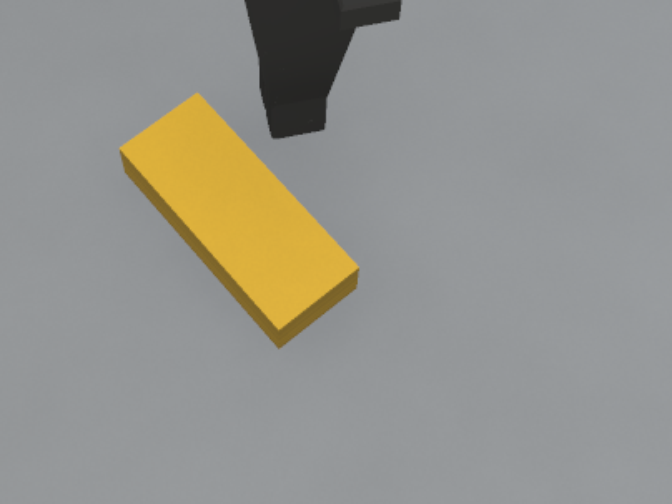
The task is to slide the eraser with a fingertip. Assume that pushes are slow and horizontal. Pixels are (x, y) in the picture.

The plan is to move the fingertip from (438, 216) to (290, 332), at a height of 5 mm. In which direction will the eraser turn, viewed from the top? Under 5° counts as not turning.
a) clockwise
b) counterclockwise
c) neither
a
